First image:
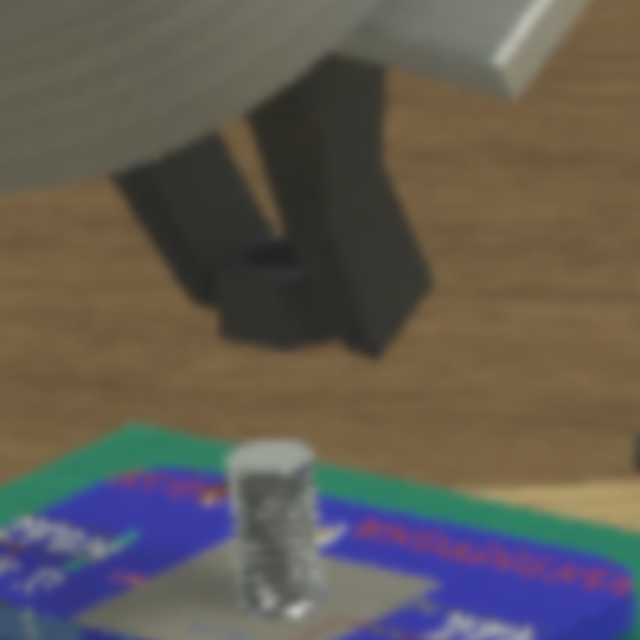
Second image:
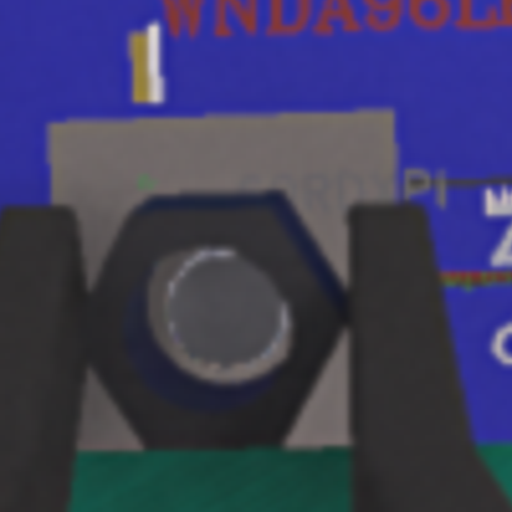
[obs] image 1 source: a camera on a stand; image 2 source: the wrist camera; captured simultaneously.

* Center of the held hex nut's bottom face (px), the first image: (296, 326)
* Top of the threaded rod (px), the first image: (270, 455)
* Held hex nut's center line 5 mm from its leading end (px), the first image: (293, 283)
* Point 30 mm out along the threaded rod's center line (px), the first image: (251, 201)
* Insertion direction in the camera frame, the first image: [0.07, 0.91, 0.41]
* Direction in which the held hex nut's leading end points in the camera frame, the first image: [0.07, 0.91, 0.41]
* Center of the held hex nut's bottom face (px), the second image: (224, 305)
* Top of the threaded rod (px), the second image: (225, 311)
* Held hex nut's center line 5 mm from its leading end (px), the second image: (213, 320)
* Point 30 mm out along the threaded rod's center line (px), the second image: (156, 410)
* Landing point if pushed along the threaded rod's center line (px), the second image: (251, 267)
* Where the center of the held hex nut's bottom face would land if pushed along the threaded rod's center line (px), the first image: (304, 448)
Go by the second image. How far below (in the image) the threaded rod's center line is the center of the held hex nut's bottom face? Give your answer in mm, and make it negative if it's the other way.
-3.5
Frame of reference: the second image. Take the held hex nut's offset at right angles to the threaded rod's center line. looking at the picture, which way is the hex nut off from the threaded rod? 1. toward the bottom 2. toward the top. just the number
2
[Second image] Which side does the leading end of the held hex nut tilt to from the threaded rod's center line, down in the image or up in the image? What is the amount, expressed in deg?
0°
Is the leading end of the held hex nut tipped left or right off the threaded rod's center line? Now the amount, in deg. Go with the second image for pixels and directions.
0°
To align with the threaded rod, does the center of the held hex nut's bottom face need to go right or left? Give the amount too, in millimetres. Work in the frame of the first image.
4.0 mm left
